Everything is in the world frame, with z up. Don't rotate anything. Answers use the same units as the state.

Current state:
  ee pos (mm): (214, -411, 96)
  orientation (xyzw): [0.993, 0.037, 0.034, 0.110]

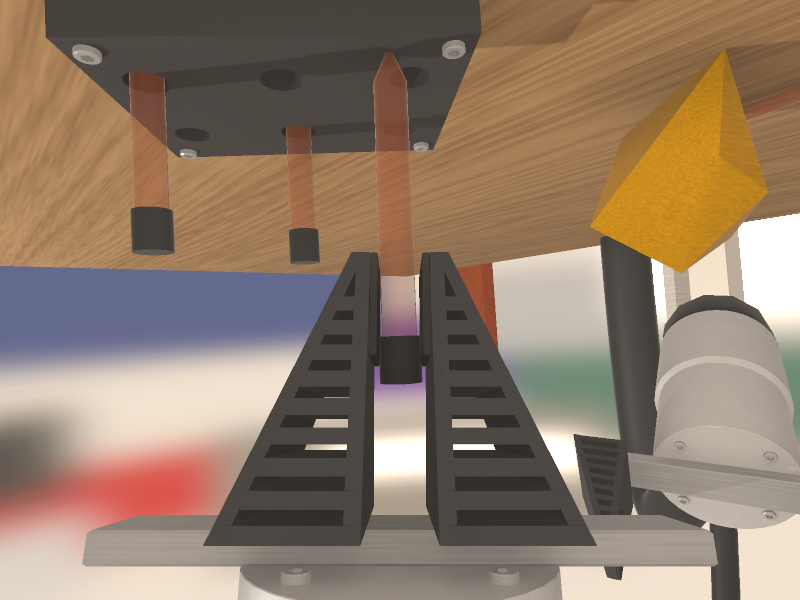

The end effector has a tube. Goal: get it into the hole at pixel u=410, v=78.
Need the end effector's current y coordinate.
-411
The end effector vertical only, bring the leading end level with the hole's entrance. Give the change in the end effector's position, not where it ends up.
(0, 0, 0)
